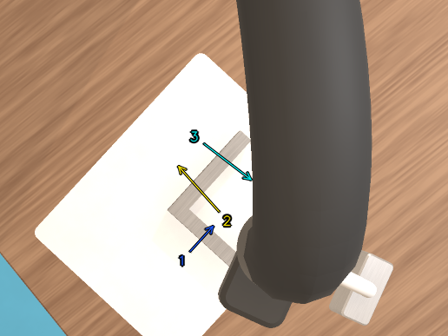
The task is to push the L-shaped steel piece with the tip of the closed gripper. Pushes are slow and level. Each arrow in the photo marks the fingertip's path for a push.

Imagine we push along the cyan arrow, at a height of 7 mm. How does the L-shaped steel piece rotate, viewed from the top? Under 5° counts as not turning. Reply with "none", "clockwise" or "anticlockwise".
clockwise
